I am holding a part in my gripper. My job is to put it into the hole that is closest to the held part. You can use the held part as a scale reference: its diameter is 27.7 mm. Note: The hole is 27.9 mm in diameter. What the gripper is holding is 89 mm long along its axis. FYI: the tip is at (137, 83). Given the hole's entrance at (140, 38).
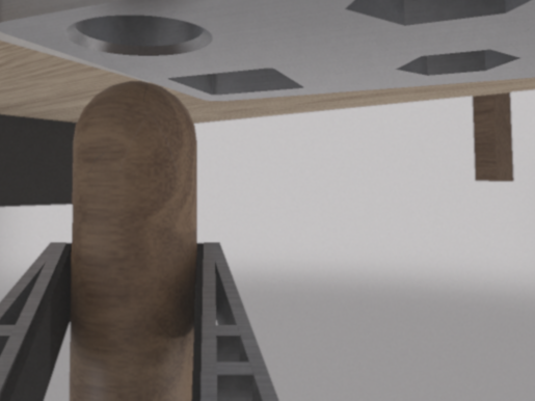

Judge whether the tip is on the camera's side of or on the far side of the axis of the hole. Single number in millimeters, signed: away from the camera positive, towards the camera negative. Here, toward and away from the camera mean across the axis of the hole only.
5.5
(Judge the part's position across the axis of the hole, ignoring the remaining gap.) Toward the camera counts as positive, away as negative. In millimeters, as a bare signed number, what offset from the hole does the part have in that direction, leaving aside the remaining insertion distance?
-5.5
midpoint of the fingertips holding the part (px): (137, 267)
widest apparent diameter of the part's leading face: 24 px
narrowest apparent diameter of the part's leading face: 5 px
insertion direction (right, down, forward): [0.00, -1.00, 0.07]
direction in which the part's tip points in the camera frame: [0.00, -1.00, 0.07]
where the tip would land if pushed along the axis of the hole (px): (137, 44)
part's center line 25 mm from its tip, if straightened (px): (135, 193)
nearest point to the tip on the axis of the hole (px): (139, 78)
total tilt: 0°
